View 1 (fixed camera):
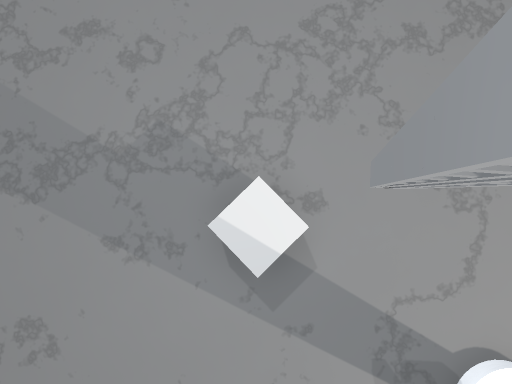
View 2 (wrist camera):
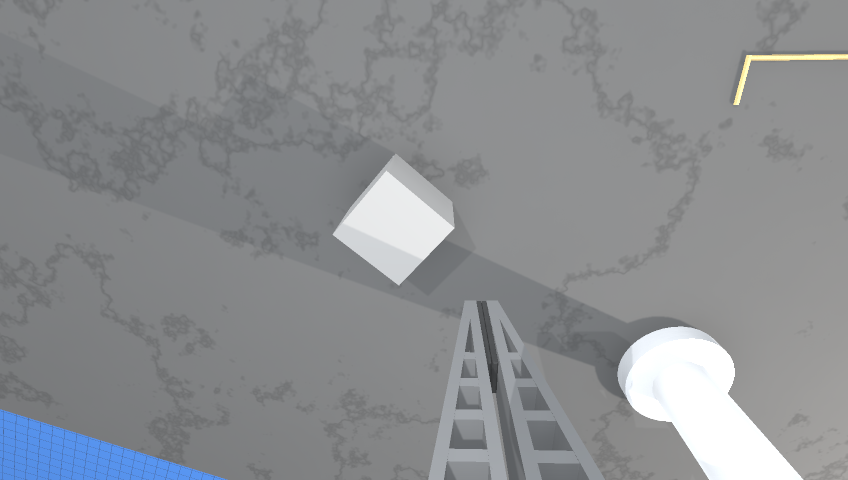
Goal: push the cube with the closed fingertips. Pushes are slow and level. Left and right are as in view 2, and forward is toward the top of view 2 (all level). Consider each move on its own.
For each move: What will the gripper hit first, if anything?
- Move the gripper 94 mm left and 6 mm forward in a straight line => Nothing
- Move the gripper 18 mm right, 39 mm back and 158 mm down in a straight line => Nothing
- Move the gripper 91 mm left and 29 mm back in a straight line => Nothing
